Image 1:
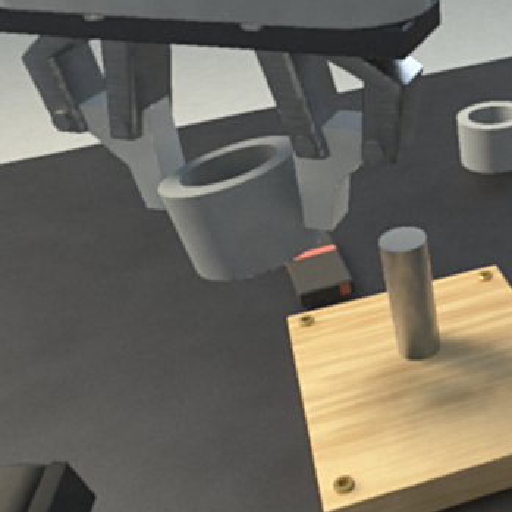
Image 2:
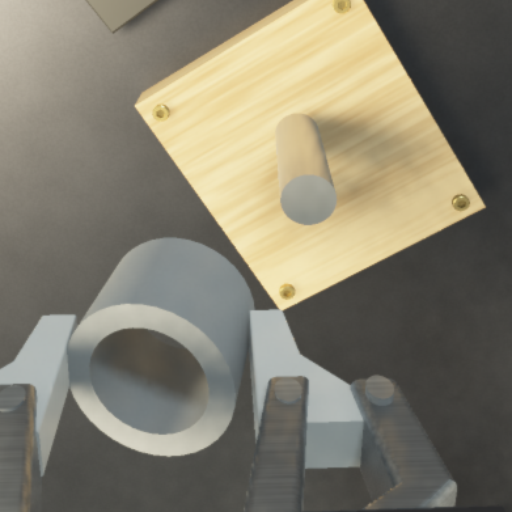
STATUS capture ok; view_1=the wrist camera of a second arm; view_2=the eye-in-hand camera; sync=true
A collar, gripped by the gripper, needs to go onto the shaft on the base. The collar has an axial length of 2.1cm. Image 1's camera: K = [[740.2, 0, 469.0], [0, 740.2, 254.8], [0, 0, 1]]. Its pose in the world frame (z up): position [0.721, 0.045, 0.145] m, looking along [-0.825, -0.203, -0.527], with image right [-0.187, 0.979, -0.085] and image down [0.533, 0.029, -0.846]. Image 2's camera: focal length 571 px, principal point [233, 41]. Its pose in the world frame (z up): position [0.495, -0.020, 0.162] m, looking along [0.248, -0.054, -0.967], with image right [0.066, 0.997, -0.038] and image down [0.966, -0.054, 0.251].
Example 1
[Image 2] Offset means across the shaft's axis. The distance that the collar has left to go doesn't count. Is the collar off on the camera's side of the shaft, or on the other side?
the other side
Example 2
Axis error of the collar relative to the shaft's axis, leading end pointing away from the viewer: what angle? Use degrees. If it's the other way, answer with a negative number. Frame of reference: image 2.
+0.9
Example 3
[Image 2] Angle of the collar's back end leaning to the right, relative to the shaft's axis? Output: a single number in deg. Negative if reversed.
-9.4
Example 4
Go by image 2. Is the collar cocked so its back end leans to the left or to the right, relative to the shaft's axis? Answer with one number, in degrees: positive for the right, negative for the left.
-9.4
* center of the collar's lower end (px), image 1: [262, 245]
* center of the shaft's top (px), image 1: [402, 239]
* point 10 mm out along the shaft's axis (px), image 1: [397, 205]
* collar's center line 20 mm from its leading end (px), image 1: [231, 170]
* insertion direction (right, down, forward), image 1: [0.08, 0.85, 0.53]
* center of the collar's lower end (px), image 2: [181, 304]
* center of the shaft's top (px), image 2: [308, 200]
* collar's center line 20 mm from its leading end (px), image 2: [150, 376]
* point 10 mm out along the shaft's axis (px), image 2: [312, 225]
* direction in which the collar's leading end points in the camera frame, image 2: [0.20, -0.23, 0.95]
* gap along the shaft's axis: 8.9 mm
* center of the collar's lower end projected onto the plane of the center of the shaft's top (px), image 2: [186, 277]
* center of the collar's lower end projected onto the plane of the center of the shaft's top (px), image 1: [271, 275]
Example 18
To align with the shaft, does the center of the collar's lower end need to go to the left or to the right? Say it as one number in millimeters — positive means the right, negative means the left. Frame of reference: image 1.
+34.2
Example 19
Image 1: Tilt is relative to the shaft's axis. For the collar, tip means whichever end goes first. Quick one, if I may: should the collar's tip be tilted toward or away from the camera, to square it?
Away
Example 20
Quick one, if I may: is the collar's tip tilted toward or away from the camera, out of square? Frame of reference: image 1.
Toward
